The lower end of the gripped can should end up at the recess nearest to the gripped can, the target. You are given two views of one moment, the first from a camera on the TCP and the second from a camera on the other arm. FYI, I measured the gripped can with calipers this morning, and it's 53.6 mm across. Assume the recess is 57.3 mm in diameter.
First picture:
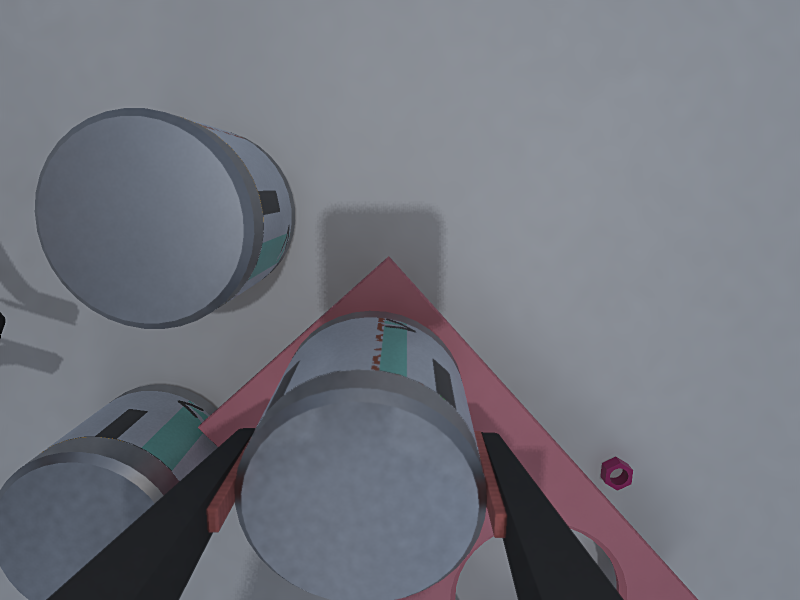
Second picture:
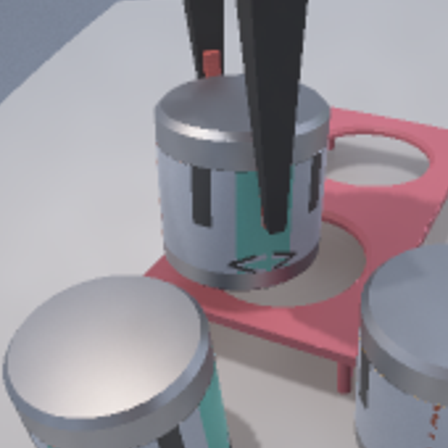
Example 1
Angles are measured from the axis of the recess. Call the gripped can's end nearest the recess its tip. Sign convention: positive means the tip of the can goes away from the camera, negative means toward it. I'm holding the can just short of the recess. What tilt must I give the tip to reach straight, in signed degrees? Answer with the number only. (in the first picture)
5

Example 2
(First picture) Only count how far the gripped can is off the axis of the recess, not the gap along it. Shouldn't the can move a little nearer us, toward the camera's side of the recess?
No

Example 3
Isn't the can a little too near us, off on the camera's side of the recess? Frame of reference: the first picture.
Yes

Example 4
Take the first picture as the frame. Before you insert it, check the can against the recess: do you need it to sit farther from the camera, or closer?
Farther

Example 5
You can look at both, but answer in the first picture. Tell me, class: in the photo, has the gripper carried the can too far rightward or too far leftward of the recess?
It has carried it too far leftward.

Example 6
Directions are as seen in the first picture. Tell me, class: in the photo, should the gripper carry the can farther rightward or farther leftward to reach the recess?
It should carry it farther rightward.
